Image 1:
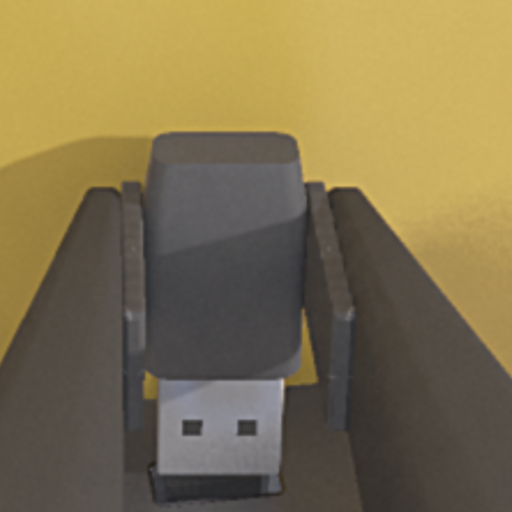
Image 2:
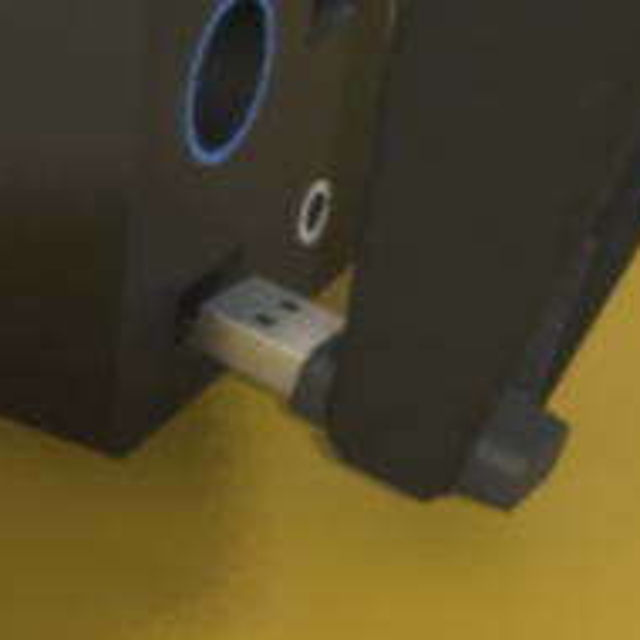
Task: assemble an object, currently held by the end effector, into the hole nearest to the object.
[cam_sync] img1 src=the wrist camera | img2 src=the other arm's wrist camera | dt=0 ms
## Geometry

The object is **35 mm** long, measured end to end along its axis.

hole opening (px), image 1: (215, 478)
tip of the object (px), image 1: (217, 460)
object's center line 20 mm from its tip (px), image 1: (221, 288)
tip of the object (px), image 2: (220, 308)
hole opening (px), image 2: (209, 294)
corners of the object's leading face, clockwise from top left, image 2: (199, 304), (254, 273), (241, 312), (186, 345)
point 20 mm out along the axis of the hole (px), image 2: (395, 355)
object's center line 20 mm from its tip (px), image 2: (399, 398)
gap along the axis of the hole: 1.4 mm
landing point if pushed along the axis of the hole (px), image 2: (207, 304)
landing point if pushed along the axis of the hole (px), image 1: (216, 470)
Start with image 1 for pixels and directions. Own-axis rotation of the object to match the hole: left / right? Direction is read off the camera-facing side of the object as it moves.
right
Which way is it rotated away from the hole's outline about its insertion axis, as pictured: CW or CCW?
CW
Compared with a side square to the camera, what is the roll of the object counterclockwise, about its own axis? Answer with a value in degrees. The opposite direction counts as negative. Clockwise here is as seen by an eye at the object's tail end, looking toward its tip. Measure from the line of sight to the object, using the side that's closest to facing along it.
+4
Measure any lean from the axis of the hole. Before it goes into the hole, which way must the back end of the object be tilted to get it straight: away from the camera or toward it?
The back end must be tilted 9° toward the camera.
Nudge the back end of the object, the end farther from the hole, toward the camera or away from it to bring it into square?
Toward the camera
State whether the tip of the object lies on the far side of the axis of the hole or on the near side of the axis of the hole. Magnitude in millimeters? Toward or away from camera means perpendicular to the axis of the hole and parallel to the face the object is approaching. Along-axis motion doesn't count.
1.0 mm to the far side
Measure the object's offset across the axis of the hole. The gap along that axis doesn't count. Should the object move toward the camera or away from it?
toward
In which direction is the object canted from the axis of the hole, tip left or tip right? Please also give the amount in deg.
1 degree right
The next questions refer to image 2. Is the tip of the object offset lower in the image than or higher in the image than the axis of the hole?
lower
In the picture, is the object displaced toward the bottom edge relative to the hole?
Yes
